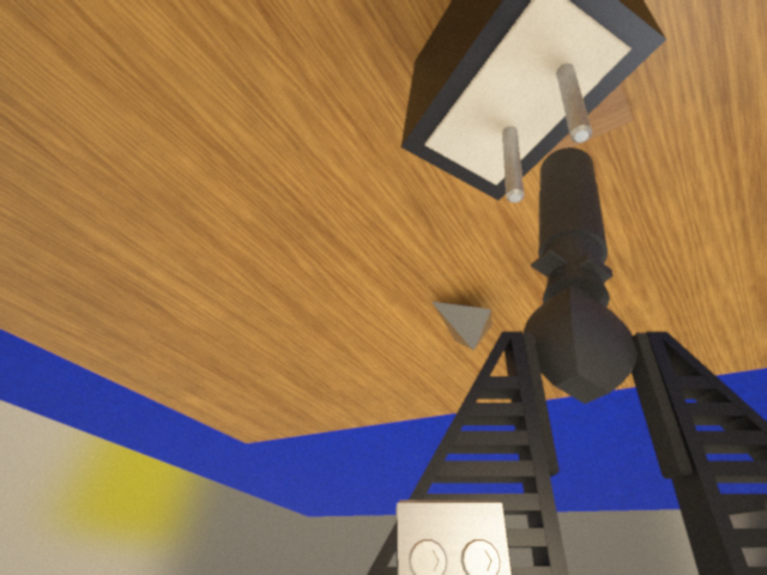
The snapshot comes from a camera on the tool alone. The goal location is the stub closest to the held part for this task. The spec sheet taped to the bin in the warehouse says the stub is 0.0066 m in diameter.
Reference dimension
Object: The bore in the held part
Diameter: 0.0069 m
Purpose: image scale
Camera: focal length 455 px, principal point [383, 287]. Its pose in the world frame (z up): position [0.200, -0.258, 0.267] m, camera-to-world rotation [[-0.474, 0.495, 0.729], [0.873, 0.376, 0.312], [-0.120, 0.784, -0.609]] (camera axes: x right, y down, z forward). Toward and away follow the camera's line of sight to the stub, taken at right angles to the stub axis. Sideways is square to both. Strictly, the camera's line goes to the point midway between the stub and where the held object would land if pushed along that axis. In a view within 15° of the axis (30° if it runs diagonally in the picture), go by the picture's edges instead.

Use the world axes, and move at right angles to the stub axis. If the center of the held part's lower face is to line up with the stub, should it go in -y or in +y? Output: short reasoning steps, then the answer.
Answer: Move right ≈ 6.5 mm, along [-0.83, 0.56, 0.00]
Move away from the camera ≈ -1.2 mm, along [0.56, 0.83, 0.00]
y: 6.5 × 0.56 + -1.2 × 0.83 = 2.6 mm
So: +y

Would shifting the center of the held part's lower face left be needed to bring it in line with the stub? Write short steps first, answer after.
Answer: Leading end at [566, 170], stub at [581, 136]
Gap along the axis ≈ 13.0 mm
Pushed straight on, it lands at [561, 145]
Its miss has a component of 21.9 px left
Scale that way ≈ 3.37 px/mm
Offset = 21.9 / 3.37 = 6.5 mm
So: No

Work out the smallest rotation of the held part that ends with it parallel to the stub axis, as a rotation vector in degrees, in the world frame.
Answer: [-9, 2, 0]

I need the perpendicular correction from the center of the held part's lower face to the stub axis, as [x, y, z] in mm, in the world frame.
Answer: [-6.0, 2.7, 0.0]

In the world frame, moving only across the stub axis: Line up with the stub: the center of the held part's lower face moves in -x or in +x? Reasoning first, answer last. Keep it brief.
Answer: Move right ≈ 6.5 mm, along [-0.83, 0.56, 0.00]
Move away from the camera ≈ -1.2 mm, along [0.56, 0.83, 0.00]
x: 6.5 × -0.83 + -1.2 × 0.56 = -6.1 mm
So: -x

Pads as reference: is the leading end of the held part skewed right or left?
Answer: Right

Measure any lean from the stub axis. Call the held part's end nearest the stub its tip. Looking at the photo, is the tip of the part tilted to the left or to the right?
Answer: To the right.

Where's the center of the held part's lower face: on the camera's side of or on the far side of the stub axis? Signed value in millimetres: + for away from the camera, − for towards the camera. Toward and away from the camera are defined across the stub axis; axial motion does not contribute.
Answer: 1.2

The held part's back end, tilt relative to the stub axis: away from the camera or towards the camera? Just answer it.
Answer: Towards

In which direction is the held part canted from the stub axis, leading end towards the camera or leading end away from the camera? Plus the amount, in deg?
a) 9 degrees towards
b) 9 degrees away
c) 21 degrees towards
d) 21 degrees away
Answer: b

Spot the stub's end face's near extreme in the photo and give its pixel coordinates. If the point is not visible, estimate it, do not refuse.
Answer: [580, 131]

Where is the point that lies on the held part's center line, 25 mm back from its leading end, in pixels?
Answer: [569, 216]

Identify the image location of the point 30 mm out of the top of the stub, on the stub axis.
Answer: [596, 197]

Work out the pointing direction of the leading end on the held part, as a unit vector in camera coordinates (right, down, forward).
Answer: [0.24, -0.69, 0.68]

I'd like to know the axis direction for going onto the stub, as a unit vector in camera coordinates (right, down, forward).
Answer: [0.12, -0.78, 0.61]

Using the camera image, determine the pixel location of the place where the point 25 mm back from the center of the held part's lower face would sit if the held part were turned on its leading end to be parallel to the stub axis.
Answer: [577, 225]

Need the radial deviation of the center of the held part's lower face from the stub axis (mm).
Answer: 6.6
